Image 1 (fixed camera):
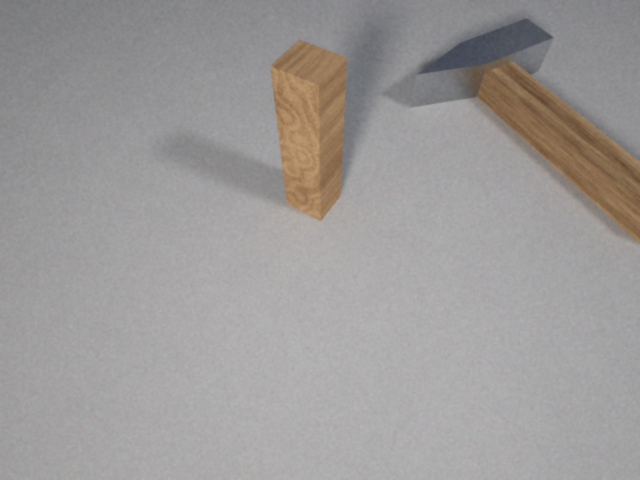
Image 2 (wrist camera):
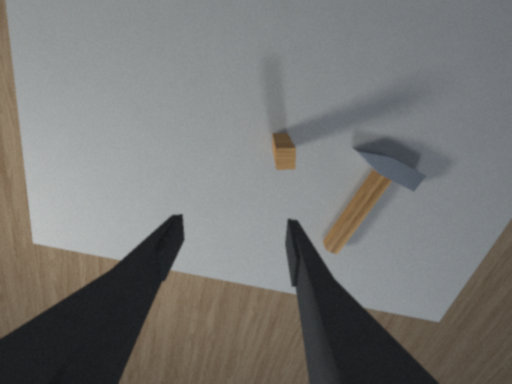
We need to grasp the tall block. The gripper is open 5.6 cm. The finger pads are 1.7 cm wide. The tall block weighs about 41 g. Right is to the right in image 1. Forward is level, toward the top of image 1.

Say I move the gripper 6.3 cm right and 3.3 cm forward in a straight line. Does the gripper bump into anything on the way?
No.
